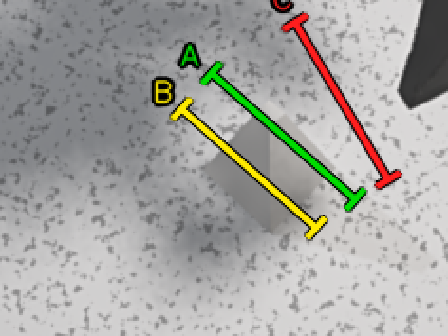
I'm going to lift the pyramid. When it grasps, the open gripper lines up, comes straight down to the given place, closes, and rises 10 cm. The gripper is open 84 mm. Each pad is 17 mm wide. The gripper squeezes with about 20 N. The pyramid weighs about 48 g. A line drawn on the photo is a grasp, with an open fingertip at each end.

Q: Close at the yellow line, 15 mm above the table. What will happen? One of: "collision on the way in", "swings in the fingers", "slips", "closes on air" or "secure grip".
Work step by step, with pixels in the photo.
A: Open fingertips: [181, 109] and [316, 227]
Way in: clear.
The fingers overlap it by 50 mm from their tips.
Width at the pads: 36 mm
Once gripped, the pads press on it about 15° from head-on.
Weight: about 48 g
Center of mass: [269, 153], 10 mm horizontally from the middle of where it's gripped
The pads can hold that.
Answer: secure grip
